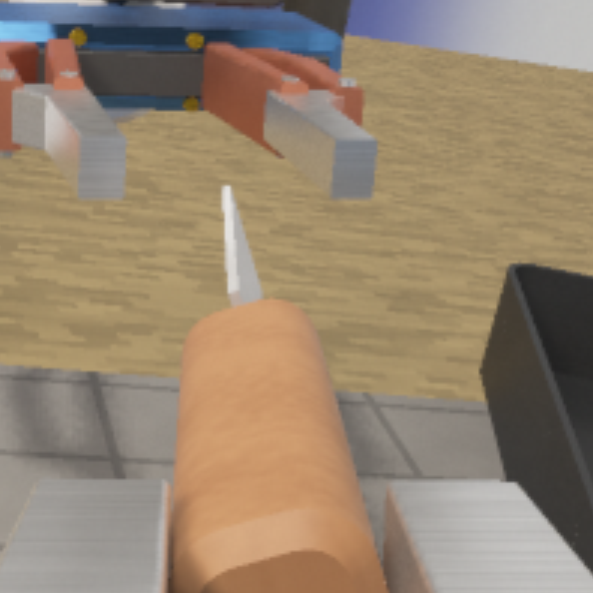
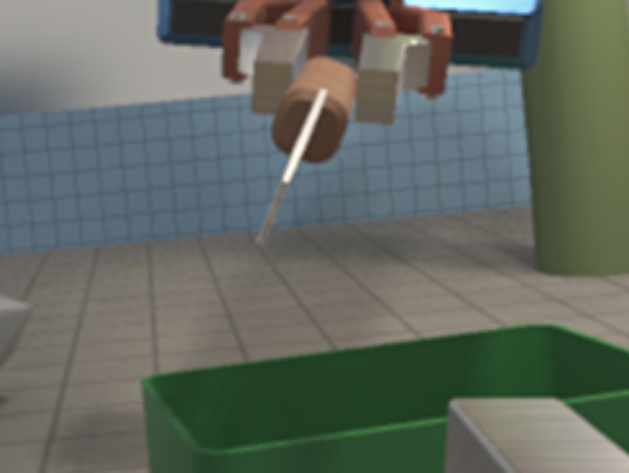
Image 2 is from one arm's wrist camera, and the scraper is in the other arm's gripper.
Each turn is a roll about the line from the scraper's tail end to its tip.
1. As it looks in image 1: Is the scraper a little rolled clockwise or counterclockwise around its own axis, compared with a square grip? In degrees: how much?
Counterclockwise, 17.5°
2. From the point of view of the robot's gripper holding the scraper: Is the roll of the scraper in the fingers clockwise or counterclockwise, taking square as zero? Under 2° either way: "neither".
Counterclockwise
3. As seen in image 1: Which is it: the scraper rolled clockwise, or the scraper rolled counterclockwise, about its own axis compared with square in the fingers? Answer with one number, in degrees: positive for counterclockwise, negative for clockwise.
17.5
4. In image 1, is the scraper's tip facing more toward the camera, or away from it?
Away
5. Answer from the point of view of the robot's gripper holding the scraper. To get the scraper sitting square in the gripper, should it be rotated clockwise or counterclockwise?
Clockwise
